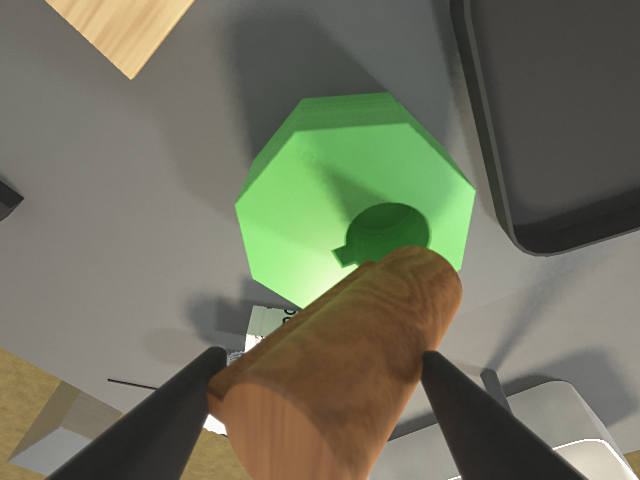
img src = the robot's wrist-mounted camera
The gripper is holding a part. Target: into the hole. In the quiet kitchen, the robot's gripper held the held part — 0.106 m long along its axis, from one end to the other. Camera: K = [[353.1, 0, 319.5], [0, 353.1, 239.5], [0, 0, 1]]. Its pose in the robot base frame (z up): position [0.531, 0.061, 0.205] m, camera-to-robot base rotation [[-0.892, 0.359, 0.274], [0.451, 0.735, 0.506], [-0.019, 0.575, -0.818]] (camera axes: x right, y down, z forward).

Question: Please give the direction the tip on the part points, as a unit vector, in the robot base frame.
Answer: [-0.38, 0.43, -0.82]
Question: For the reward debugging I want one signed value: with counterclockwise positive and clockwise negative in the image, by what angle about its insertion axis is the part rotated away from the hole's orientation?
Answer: -27°
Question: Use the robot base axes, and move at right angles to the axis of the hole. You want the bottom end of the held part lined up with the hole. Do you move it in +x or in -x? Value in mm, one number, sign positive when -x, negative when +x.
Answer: -6
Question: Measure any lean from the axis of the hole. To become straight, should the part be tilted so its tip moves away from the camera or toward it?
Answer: It should be tilted so its tip moves toward the camera.
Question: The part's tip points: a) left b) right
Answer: b
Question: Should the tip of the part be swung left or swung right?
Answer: It should be swung left.
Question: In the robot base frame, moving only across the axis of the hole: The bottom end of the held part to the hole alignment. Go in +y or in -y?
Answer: -y
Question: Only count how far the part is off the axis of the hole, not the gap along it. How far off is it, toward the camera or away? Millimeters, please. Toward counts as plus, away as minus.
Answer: -16 mm
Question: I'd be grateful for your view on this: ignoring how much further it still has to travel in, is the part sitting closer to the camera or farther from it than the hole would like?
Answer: farther
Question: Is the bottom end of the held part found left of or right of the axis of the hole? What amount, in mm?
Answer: 8 mm right
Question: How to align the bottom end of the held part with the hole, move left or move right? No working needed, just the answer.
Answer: left
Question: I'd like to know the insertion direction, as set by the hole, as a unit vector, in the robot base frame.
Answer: [0.00, 0.00, -1.00]
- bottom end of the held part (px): [417, 285]
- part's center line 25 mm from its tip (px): [398, 308]
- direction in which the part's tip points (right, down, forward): [0.55, -0.29, 0.78]
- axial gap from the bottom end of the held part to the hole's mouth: 20 mm
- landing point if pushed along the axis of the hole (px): [410, 259]
